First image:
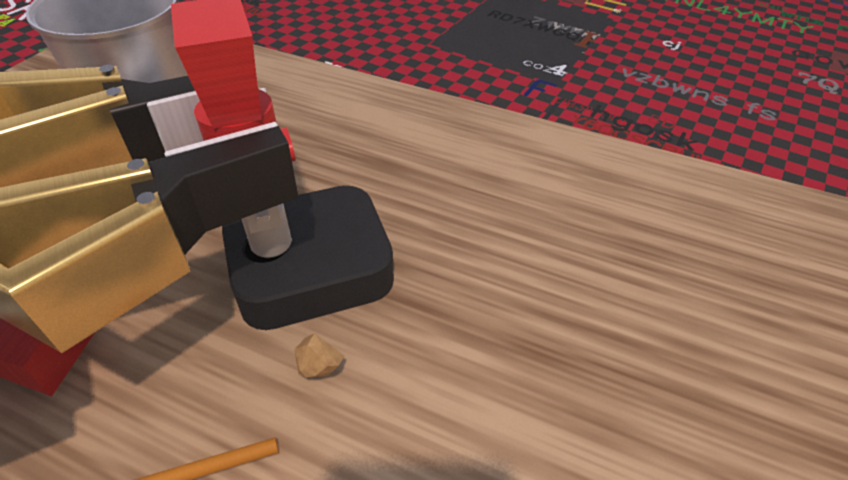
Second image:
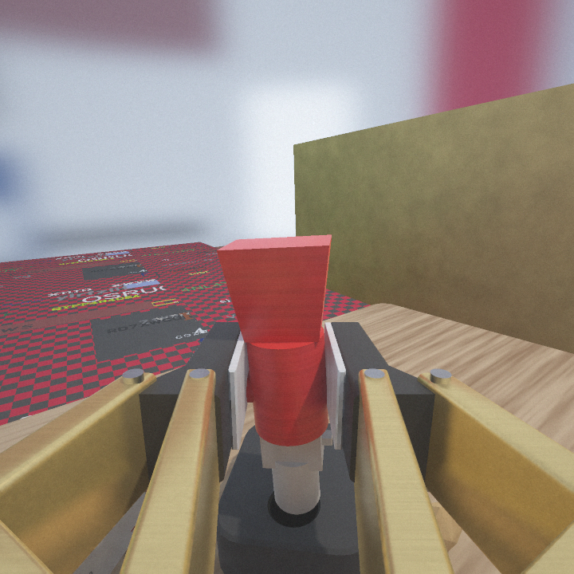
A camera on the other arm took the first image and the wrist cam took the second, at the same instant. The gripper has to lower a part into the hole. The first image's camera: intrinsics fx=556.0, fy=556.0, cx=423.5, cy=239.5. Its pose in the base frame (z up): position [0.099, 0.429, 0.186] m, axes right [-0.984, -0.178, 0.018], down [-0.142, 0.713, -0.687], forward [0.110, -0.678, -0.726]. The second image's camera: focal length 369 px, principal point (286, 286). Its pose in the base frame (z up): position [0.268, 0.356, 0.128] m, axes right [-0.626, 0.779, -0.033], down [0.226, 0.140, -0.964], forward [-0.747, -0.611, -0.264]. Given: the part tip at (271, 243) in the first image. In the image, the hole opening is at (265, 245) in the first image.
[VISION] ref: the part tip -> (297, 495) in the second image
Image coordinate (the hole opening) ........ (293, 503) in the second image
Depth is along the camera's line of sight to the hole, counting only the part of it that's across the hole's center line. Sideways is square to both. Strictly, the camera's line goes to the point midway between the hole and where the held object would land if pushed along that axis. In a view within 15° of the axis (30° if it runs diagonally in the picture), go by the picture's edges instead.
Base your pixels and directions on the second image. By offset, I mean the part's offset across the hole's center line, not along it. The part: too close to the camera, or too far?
Too far
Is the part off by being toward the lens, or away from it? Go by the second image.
Away from the lens, 2.1 mm.
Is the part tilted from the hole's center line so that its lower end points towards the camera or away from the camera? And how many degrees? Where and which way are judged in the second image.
0°
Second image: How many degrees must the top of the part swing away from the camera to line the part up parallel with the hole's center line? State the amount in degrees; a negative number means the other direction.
0
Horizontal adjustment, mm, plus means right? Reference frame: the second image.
-1.3 mm
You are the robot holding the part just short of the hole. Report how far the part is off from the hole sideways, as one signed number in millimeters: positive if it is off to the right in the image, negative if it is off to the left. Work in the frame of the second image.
+1.3 mm
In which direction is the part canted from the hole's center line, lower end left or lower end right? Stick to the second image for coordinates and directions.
Right
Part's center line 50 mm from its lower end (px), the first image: (242, 139)
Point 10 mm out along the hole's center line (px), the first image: (261, 228)
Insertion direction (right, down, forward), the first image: [-0.02, 0.69, 0.73]
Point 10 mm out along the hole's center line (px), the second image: (293, 480)
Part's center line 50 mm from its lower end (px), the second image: (287, 370)
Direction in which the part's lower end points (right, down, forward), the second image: [0.07, 0.96, 0.26]
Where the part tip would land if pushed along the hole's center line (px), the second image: (297, 499)
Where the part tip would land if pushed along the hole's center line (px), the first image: (271, 245)
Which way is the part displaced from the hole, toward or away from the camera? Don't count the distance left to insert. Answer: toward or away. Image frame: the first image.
toward
